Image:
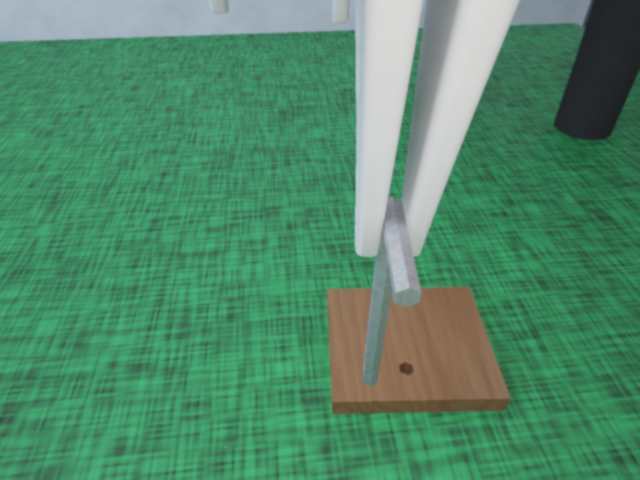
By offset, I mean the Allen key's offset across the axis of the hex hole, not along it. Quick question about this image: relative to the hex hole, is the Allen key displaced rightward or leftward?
It's displaced leftward.
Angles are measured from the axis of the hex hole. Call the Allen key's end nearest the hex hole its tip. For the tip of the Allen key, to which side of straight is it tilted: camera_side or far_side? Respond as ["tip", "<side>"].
["tip", "far_side"]
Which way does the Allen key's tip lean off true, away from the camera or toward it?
Away
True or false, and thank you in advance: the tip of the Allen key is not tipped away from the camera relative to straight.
False
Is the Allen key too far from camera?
No
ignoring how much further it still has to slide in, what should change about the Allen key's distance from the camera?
make it farther
